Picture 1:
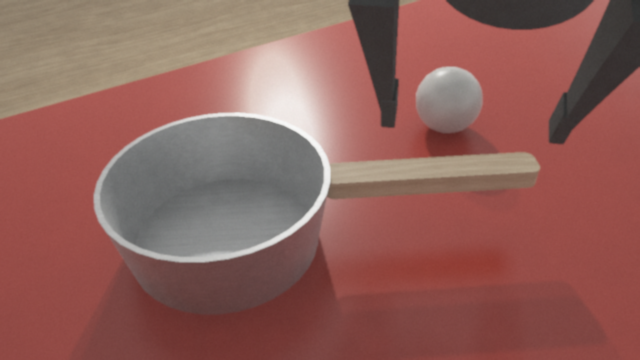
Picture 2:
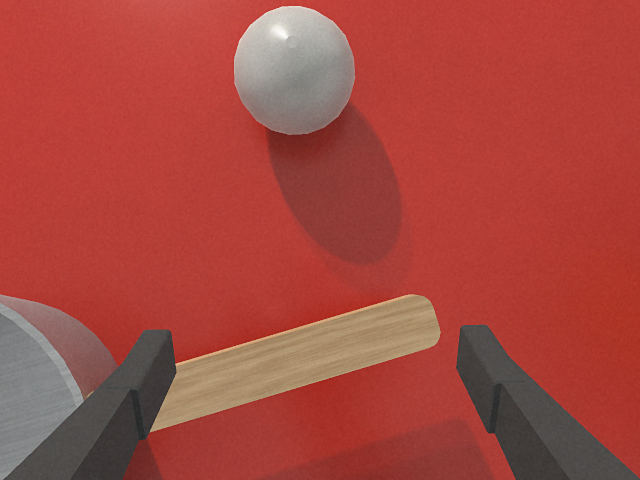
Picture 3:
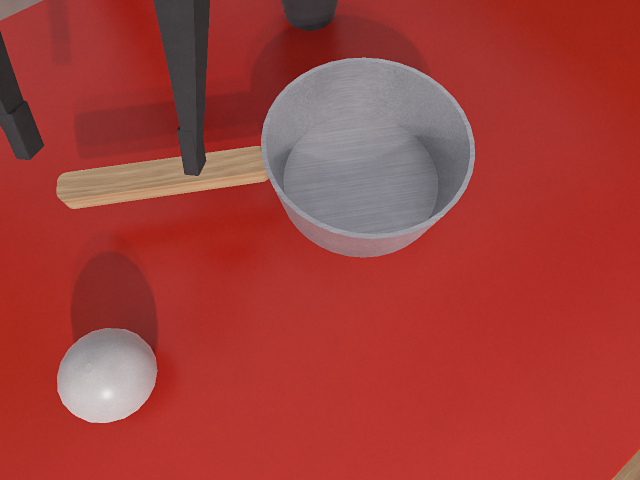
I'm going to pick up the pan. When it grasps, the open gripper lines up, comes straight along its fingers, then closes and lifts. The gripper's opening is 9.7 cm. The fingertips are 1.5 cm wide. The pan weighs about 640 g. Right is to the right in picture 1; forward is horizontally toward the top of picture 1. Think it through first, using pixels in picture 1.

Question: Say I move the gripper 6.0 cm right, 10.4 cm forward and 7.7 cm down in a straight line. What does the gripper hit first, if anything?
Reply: Path of the gripper's tip: (470, 124) to (499, 131)
Height above the table: 8.6 cm to 0.8 cm
After 11.3 cm, a finger hits the ball at (435, 115).
Answer: The ball
